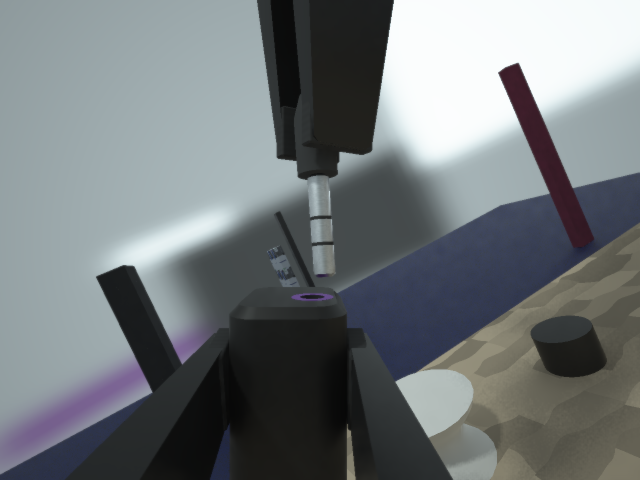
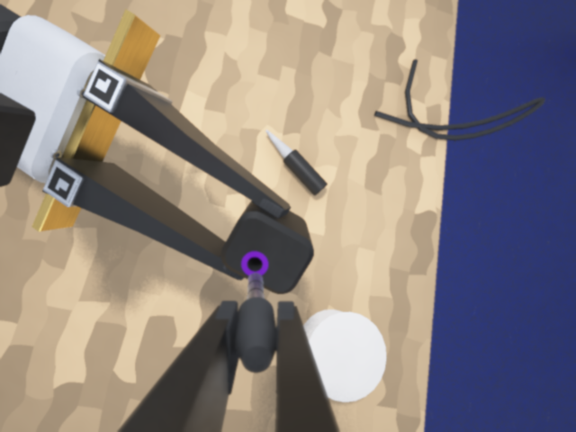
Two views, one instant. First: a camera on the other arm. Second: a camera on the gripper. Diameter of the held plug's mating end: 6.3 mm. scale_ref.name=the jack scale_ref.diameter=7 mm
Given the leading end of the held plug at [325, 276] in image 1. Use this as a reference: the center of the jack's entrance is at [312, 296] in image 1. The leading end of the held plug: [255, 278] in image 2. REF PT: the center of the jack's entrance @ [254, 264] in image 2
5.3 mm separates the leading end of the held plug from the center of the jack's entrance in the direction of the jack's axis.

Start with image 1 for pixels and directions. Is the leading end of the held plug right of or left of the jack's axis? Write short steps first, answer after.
Tip at [325, 276], jack at [312, 296]
Gap along the axis ≈ 5.3 mm
Pushed straight in, it lands at [325, 295]
Its miss has a component of 12.8 px right
Scale that way ≈ 3.5 px/mm
Offset = 12.8 / 3.5 = 3.7 mm
Answer: right
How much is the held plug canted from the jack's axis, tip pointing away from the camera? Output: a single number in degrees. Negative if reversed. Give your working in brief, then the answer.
Tip at [325, 276]
30 mm back along its center line: [317, 175]
If it were straight, that would be at [324, 173]
The difference has a component of 1.5 px farther from the camera
At about 0.62 px/mm, that's 1.5 / 0.62 = 2.4 mm
Its back end leans asin(2.4 / 30) = 5° that way, so its tip points closer to the camera
Answer: -5
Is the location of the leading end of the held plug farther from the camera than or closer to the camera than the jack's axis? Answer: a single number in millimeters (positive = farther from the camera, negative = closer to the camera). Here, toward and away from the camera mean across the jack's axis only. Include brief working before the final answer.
Image 1: tip at [325, 276], jack at [312, 296]
Image 2: tip at [255, 278], jack at [254, 264]
Let g be the gap along the axis, d the offset away from image 1's camera, and s the offset to the right in image 1
s ≈ 3.7 mm
In image 1 it looks 5.7 mm out along the axis: 0.98 g + 0.17 d = 5.7
In image 2 it looks 1.9 mm across the axis (right is positive): 0.97 d - 0.25 s = 1.9
Solving: g = 5.3 mm, d = 2.9 mm
Answer: 2.9
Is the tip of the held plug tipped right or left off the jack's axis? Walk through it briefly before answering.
Tip at [325, 276]
30 mm back along its center line: [317, 175]
If it were straight, that would be at [324, 173]
The difference has a component of 7.0 px left
At about 3.42 px/mm, that's 7.0 / 3.42 = 2.0 mm
Its back end leans asin(2.0 / 30) = 4° that way, so its tip points right
Answer: right
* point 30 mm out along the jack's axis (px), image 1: [312, 190]
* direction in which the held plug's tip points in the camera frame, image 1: [0.07, 1.00, -0.07]
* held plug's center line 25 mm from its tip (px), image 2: [255, 306]
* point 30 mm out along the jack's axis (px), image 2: [246, 295]
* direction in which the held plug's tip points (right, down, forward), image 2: [-0.11, -0.19, 0.98]
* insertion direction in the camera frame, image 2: [-0.01, -0.21, 0.98]
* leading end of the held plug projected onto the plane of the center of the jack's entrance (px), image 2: [256, 274]
